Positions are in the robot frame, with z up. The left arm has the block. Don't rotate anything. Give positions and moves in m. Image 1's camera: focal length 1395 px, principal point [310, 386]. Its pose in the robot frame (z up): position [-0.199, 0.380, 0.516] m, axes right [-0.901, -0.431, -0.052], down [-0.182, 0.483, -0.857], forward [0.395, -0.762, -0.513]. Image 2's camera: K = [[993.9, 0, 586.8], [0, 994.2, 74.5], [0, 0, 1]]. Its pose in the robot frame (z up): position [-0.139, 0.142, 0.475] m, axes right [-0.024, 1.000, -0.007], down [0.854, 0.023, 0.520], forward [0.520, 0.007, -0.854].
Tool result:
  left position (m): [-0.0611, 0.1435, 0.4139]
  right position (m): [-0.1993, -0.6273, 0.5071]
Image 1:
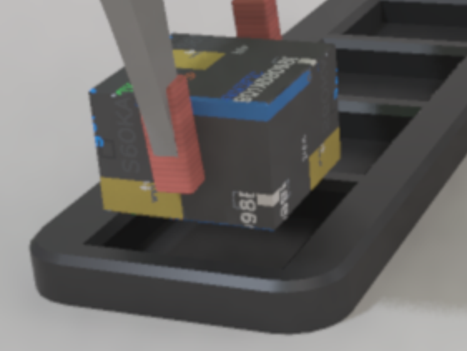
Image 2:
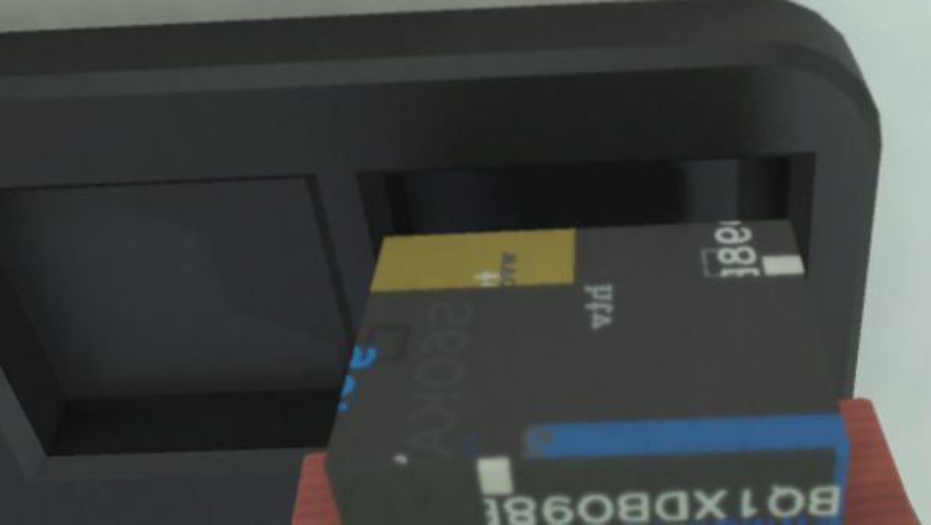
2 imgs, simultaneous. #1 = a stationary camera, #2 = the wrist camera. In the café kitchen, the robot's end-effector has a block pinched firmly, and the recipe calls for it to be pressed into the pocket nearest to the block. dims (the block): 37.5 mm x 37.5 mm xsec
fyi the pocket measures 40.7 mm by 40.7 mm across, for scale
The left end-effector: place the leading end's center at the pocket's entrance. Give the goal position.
[-0.0603, 0.1435, 0.4077]
